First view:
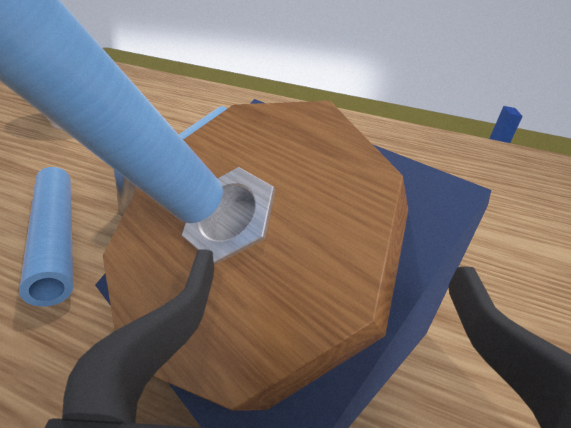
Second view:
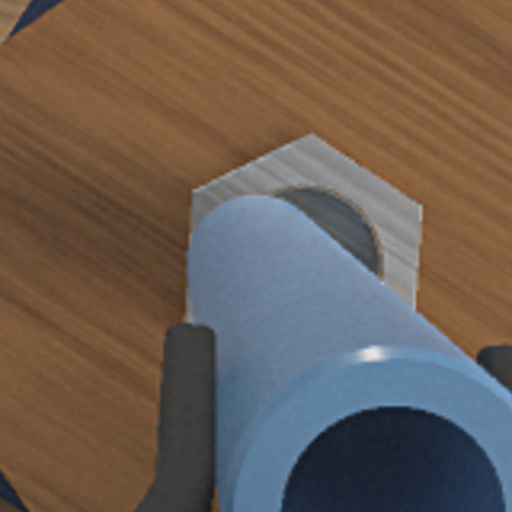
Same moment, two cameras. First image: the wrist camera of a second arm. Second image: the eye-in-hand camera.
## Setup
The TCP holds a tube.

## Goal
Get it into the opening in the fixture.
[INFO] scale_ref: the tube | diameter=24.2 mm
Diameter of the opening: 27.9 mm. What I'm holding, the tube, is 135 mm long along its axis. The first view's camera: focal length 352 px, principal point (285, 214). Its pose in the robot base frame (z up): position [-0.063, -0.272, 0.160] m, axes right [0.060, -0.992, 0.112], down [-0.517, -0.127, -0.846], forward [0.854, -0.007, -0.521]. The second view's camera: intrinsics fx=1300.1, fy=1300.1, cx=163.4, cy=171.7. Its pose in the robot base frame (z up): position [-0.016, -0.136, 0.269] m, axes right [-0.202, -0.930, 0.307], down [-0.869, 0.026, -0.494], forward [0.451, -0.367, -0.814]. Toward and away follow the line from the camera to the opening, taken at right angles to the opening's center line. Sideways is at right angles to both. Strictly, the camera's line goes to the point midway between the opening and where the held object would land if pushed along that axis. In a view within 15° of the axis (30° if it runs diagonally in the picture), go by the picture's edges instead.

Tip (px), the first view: (197, 198)
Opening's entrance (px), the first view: (226, 211)
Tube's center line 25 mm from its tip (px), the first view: (163, 166)
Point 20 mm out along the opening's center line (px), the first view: (201, 188)
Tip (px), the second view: (255, 263)
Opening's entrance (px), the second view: (302, 265)
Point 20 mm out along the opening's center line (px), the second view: (308, 280)
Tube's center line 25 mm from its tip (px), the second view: (267, 285)
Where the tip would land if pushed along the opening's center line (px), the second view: (255, 256)
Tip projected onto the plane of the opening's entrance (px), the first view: (210, 209)
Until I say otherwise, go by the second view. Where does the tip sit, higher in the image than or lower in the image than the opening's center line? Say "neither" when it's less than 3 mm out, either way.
neither
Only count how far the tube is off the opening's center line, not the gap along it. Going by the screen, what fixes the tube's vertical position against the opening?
Bring it lower
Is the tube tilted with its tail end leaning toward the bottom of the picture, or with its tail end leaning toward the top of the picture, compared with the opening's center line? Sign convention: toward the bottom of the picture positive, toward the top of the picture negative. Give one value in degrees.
1
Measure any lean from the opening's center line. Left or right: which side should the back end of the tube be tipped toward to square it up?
Left
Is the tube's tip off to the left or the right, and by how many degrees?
The left, 3°
